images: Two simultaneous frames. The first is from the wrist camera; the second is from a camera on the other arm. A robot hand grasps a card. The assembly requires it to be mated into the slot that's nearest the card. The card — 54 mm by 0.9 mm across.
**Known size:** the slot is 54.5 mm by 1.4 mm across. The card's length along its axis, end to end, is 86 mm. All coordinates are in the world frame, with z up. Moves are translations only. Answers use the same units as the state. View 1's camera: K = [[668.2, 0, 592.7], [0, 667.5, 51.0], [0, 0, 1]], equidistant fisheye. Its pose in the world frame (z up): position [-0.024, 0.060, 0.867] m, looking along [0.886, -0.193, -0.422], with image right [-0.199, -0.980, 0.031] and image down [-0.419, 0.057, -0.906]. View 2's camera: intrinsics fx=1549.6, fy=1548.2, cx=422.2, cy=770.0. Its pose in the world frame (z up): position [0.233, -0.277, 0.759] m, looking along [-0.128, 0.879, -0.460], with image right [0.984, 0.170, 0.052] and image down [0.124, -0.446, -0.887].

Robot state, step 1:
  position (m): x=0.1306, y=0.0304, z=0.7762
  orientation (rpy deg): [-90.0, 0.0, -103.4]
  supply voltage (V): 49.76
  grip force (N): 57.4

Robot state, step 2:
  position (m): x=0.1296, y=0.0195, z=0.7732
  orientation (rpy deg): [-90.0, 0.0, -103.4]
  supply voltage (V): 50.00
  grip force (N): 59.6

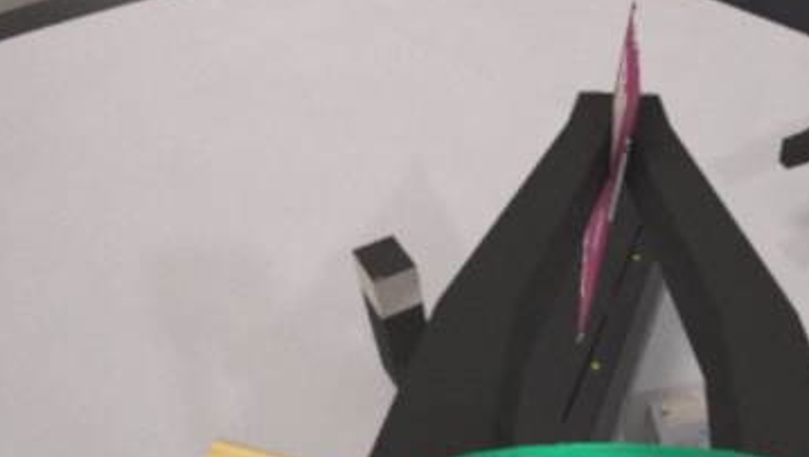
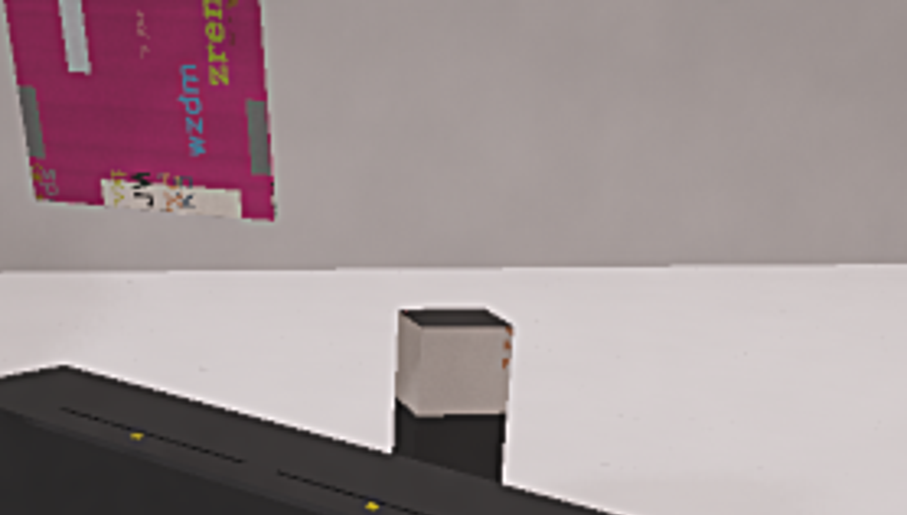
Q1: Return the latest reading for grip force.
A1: 59.6 N

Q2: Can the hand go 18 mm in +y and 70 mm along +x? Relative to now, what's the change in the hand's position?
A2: x=0.0700, y=0.0180, z=0.0000
